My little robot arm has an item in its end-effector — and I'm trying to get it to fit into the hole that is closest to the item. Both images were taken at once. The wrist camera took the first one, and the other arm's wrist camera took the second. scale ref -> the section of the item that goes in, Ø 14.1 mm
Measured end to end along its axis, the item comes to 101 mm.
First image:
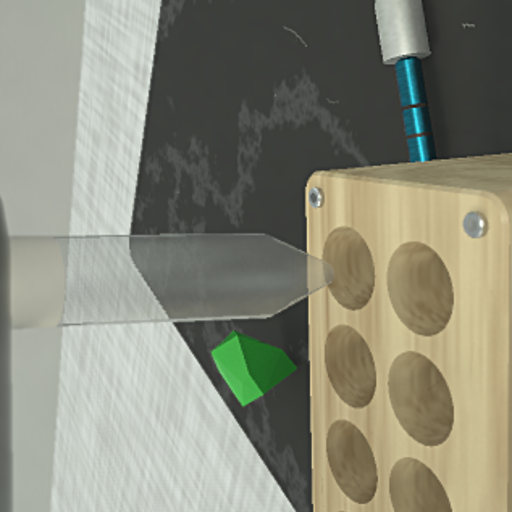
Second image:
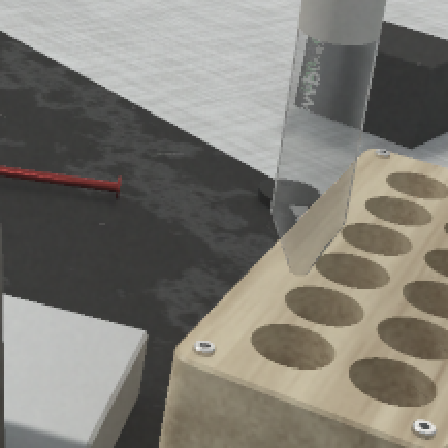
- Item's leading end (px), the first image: (327, 273)
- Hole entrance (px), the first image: (418, 288)
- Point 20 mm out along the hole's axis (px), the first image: (322, 302)
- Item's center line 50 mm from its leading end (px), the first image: (51, 281)
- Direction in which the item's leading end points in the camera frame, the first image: [0.95, 0.00, 0.30]
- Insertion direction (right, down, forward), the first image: [0.96, -0.09, 0.28]
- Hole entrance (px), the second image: (293, 346)
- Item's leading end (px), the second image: (298, 270)
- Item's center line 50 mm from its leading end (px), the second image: (338, 30)
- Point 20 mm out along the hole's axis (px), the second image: (311, 259)
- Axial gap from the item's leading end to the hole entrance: 19.3 mm
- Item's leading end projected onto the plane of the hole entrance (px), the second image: (281, 355)
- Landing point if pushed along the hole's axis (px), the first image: (421, 261)
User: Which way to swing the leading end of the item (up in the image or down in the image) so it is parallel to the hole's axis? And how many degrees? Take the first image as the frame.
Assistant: Up, 5°
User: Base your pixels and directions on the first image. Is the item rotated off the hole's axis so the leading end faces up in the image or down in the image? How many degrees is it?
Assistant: Down, 5°
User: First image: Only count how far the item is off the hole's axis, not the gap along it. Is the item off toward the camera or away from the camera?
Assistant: toward the camera
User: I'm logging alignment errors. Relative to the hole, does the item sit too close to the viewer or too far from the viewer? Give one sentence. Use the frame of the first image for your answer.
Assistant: It sits too close to the viewer.
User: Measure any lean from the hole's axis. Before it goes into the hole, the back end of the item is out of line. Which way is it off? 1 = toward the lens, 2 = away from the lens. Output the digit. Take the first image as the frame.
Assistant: 1
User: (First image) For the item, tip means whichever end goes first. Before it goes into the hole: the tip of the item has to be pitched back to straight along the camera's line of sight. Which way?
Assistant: Toward the lens
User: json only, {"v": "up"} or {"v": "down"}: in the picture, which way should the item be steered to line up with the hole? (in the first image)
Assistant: {"v": "down"}
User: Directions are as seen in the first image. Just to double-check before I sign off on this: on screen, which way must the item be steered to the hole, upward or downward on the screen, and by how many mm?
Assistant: Downward, 4.8 mm
